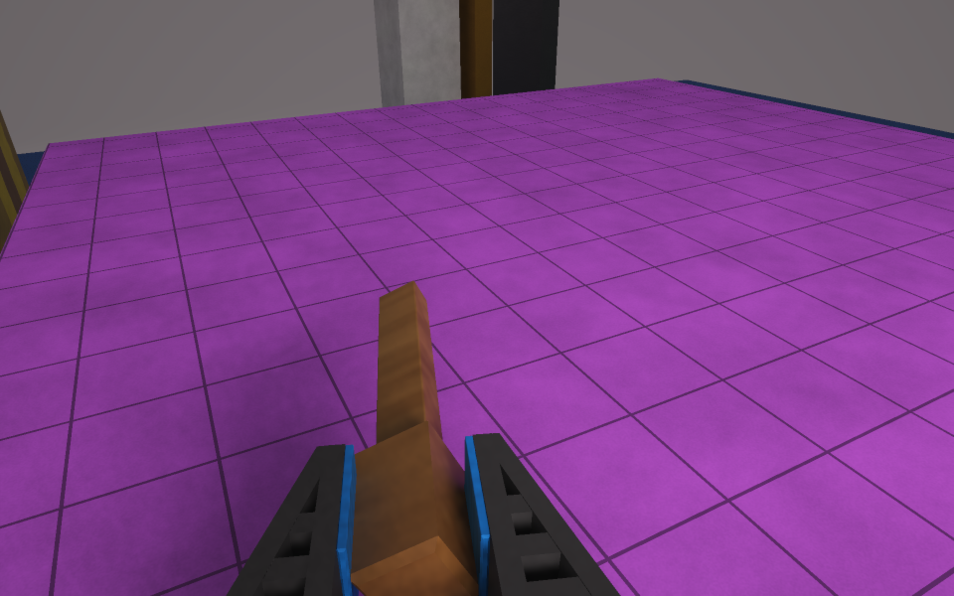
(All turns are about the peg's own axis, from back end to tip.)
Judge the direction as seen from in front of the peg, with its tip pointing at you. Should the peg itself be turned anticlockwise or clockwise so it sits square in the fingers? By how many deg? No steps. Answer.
anticlockwise, 27°

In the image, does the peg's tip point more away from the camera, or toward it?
away
